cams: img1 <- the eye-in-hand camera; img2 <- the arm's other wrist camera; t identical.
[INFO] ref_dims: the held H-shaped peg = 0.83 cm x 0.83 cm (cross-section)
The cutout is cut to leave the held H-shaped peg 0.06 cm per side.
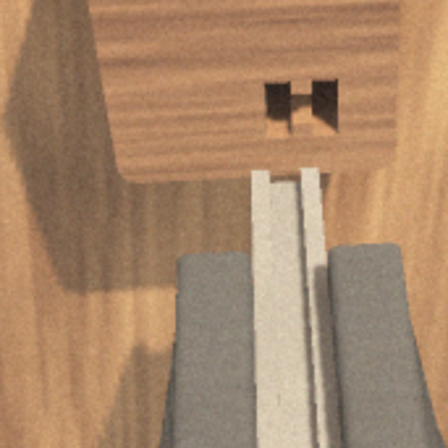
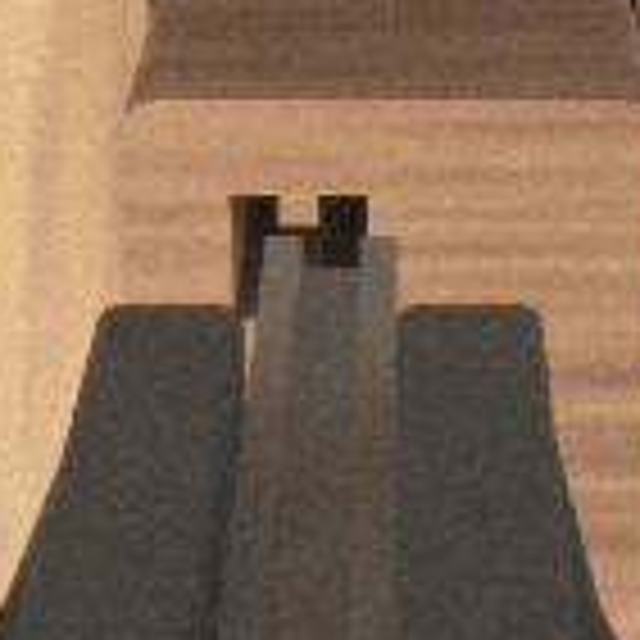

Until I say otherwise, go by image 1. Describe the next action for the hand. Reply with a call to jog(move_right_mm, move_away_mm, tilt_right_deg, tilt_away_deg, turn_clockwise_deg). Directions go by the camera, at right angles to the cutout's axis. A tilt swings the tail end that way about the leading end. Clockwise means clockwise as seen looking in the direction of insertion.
jog(2.7, -3.6, 0, 2, 0)
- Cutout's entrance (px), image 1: [302, 109]
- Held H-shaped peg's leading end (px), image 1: [286, 192]
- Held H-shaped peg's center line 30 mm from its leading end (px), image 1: [296, 383]
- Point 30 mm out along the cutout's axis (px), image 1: [314, 284]
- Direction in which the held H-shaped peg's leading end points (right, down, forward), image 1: [-0.06, -0.66, 0.75]
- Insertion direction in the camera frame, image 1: [-0.06, -0.68, 0.73]
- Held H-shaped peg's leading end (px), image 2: [332, 291]
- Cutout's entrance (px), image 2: [299, 257]
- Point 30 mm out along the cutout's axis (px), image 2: [274, 517]
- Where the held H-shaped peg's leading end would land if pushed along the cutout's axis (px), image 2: [337, 209]
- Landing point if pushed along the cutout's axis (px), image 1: [282, 131]
